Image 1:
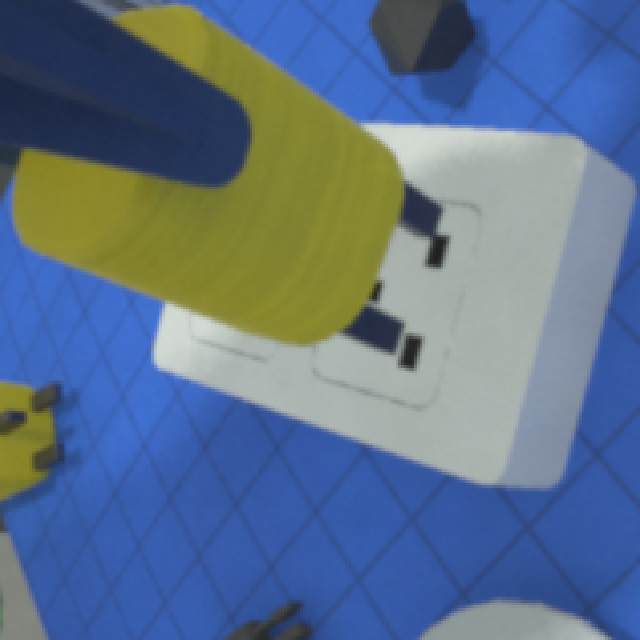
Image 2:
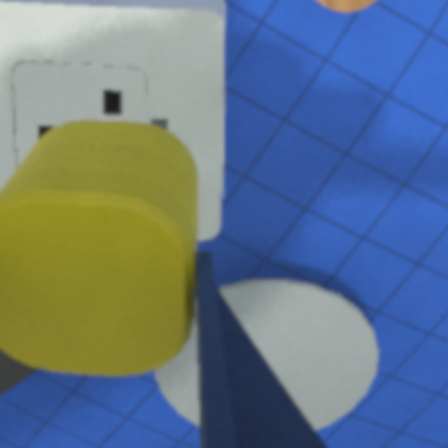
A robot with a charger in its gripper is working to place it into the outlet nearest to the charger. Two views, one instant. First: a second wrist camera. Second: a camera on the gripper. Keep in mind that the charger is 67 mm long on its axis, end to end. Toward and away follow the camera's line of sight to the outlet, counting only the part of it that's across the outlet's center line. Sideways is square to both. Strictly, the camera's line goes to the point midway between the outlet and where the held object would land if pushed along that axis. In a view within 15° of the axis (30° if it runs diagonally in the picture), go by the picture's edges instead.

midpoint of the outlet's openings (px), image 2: (79, 136)
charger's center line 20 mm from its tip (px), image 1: (305, 235)
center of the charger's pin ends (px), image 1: (374, 272)
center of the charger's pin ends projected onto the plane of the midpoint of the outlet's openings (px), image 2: (134, 134)
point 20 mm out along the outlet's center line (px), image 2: (64, 165)
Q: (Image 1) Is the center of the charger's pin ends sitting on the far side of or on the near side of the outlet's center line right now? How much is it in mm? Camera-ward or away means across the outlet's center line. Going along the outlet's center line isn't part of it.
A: near side, 15 mm
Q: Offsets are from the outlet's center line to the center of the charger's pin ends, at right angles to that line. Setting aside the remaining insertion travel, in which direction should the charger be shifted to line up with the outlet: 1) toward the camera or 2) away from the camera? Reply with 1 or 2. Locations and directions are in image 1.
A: 2
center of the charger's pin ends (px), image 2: (121, 169)
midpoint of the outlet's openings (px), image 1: (391, 294)
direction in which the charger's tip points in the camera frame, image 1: [0.48, 0.19, 0.86]
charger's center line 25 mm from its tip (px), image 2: (109, 206)
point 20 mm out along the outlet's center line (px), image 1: (327, 274)
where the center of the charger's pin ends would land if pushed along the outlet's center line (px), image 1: (447, 298)
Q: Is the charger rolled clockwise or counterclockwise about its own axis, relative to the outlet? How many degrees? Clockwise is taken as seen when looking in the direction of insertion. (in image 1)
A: 0 degrees
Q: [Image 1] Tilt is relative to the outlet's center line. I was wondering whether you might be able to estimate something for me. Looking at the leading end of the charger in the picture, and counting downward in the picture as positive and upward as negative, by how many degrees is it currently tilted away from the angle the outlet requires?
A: +6°
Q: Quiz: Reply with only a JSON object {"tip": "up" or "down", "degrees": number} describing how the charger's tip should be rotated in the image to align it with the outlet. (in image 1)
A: {"tip": "up", "degrees": 6}
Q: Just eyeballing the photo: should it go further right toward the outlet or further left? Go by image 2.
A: It should go further left.
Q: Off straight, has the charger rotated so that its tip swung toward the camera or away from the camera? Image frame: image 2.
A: Away from the camera
